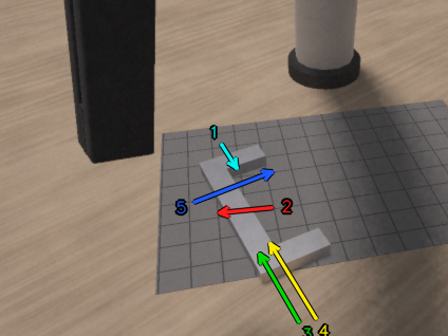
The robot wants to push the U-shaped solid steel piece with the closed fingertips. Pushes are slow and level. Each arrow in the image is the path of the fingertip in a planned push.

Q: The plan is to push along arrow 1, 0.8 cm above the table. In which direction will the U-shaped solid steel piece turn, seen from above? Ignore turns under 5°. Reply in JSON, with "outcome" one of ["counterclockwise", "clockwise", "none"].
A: {"outcome": "none"}
